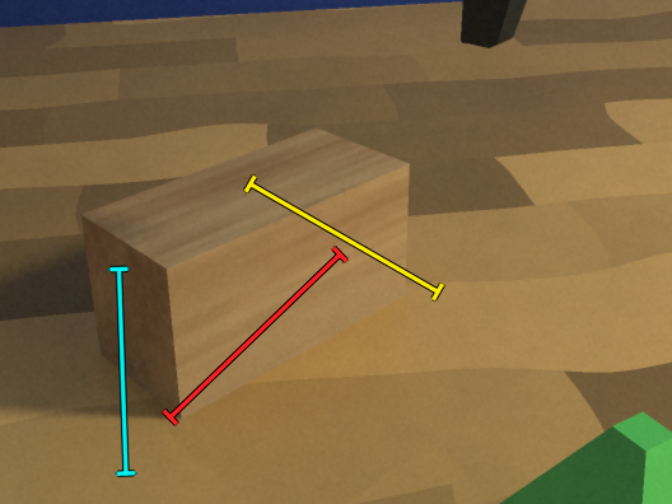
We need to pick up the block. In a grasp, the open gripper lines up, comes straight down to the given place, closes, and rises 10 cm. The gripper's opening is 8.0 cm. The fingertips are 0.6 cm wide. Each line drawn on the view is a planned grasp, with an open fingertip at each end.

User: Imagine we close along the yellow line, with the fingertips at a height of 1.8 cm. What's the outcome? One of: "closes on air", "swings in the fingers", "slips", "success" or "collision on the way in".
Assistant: success
